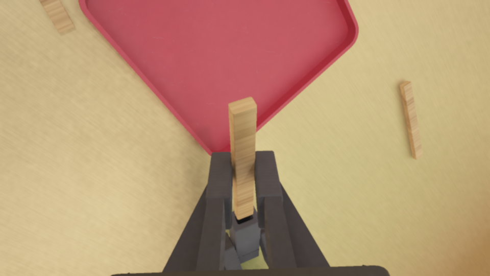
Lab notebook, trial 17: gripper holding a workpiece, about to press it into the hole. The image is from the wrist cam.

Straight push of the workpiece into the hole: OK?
Yes. It's lined up and straight, so slide it straight in.

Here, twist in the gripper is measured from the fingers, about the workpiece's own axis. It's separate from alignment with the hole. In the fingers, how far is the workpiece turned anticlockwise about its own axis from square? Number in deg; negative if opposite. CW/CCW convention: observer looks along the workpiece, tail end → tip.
21
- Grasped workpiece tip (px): [243, 212]
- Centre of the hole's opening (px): [244, 217]
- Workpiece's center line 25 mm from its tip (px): [243, 187]
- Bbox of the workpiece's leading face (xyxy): [234, 205, 253, 220]
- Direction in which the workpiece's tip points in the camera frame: [0.00, 0.60, 0.80]
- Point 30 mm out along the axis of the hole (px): [243, 188]
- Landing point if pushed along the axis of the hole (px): [244, 217]
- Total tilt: 0 deg
